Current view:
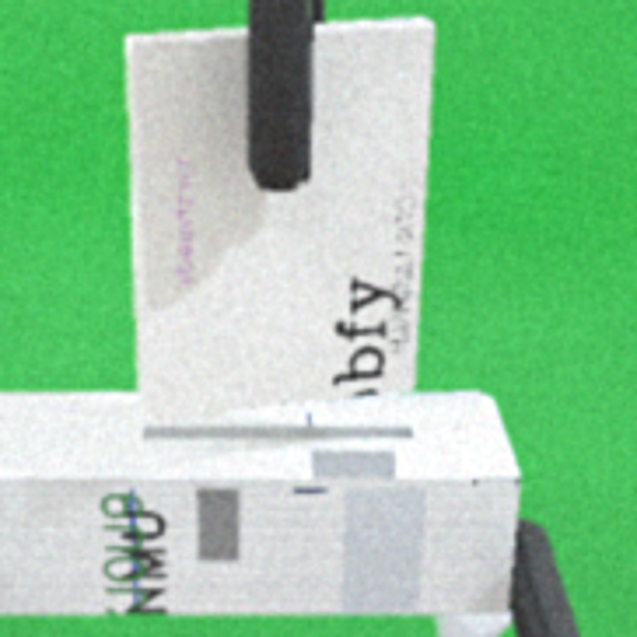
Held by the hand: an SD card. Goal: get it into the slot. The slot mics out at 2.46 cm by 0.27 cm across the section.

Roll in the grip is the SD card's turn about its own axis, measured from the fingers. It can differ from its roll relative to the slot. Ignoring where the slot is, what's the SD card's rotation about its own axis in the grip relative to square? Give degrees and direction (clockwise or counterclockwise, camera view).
24° counterclockwise

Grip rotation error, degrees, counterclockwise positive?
+24°

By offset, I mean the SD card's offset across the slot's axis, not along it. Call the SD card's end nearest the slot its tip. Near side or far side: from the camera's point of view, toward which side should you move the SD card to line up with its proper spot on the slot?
Far side

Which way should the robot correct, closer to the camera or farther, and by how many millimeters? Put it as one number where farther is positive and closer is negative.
+4.4 mm

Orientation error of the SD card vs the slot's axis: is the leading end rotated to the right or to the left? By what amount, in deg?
0°

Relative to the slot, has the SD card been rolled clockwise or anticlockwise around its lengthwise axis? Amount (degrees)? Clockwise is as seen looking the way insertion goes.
Anticlockwise, 14°

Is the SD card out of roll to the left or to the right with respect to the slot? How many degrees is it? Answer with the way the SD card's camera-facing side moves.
Right, 14°
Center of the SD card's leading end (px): [277, 401]
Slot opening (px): [277, 432]
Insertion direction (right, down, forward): [0.01, 0.90, 0.44]
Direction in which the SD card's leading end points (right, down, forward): [0.01, 0.90, 0.44]
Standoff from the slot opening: 0.0052 m
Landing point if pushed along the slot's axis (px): [276, 455]
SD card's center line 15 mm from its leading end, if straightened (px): [279, 237]
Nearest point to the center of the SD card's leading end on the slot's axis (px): [278, 379]
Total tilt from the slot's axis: 0°
